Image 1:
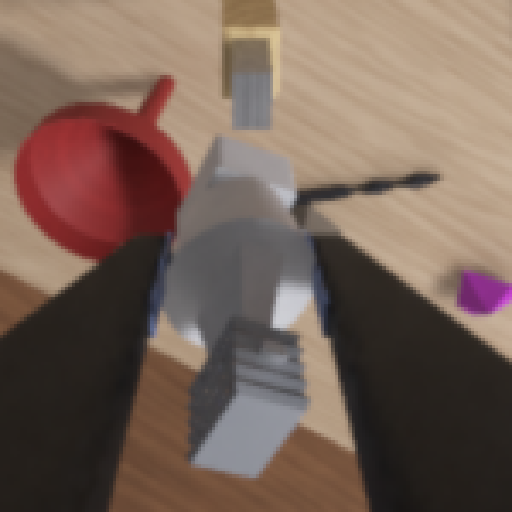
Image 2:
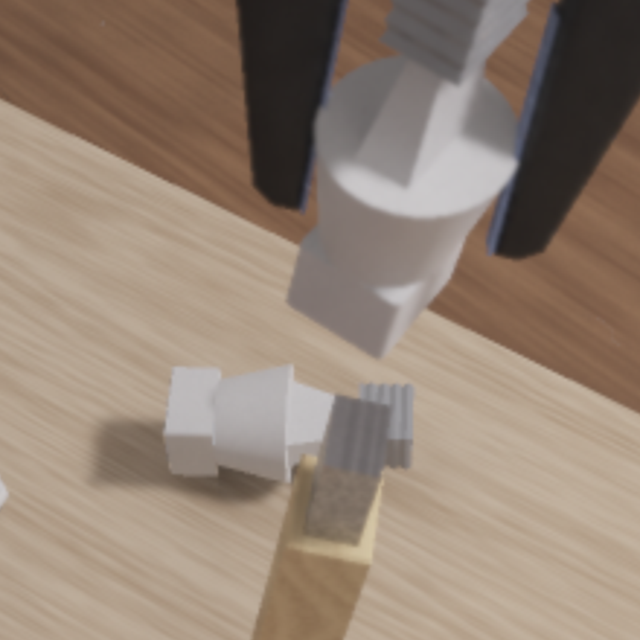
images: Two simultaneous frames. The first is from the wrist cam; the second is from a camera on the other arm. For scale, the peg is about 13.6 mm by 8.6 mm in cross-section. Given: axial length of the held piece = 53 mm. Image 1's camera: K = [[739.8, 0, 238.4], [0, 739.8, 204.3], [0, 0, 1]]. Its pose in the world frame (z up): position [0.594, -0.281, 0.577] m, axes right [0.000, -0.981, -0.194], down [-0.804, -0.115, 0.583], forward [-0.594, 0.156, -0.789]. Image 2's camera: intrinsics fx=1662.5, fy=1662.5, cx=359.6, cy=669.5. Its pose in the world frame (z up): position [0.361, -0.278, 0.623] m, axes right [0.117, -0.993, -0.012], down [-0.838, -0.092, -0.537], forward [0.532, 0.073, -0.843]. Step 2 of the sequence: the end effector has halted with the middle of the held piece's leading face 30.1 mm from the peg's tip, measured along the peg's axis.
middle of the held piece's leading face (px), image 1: (232, 187)
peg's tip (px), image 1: (252, 101)
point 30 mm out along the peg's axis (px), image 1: (257, 181)
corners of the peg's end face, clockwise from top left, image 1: (232, 72), (273, 72), (271, 128), (232, 129)
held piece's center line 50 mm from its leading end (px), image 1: (245, 415)
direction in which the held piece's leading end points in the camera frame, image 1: [-0.04, -0.60, 0.80]
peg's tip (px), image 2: (358, 435)
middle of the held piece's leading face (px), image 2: (369, 289)
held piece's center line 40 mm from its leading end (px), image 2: (451, 36)
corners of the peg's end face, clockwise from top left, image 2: (335, 393), (392, 406), (382, 478), (323, 465)
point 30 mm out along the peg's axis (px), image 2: (403, 290)
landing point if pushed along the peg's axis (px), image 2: (327, 435)
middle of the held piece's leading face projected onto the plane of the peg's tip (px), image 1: (231, 107)

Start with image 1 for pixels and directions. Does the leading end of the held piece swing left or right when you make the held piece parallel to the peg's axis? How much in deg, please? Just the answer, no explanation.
right, 1.3 degrees

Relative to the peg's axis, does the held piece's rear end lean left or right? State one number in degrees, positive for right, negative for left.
1.3

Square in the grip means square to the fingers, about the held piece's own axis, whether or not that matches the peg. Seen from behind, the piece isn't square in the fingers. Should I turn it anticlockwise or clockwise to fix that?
anticlockwise

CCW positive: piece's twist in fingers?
-23.5°

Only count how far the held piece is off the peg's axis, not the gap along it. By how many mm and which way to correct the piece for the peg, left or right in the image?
4.5 mm right

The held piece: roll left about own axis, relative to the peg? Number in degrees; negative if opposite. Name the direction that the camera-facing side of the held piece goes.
-23.5

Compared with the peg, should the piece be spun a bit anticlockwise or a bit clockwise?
anticlockwise

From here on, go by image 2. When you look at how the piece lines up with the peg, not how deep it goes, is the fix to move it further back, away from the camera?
Yes

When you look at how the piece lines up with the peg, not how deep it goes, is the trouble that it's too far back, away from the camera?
No
